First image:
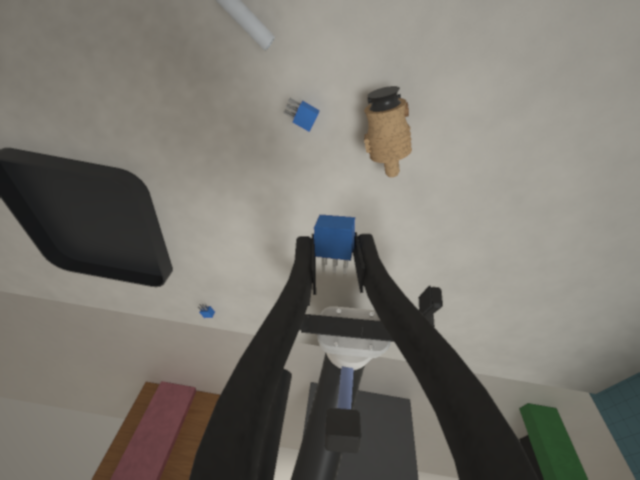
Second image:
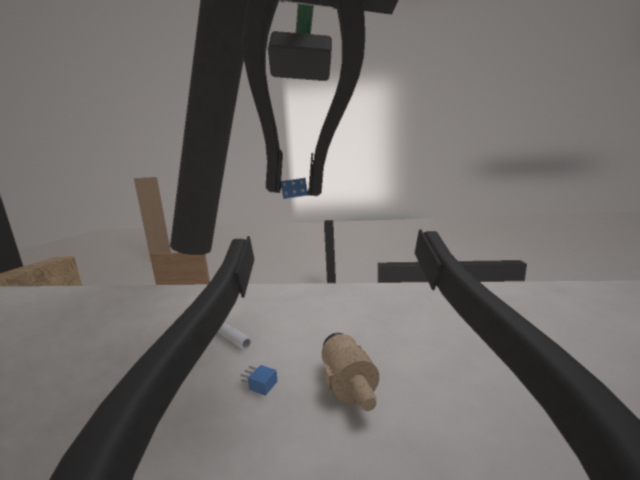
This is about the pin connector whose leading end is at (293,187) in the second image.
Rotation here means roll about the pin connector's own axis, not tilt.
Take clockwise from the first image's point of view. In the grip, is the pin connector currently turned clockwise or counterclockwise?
clockwise
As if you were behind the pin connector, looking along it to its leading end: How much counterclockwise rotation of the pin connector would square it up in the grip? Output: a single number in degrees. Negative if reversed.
13
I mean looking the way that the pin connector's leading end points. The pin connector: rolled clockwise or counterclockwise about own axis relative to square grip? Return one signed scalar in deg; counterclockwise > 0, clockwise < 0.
-13
